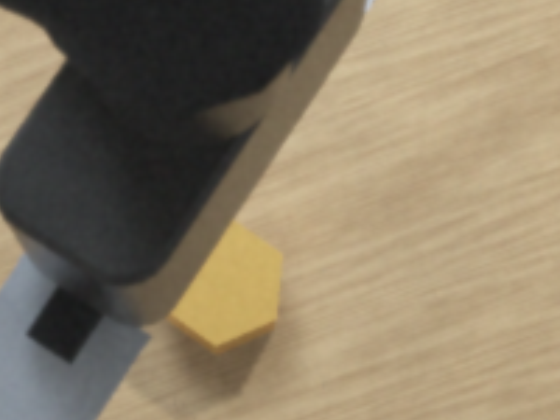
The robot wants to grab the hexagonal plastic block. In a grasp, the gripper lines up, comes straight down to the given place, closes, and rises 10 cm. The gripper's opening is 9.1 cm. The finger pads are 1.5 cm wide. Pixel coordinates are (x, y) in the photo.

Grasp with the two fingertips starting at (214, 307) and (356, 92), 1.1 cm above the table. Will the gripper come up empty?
Yes.
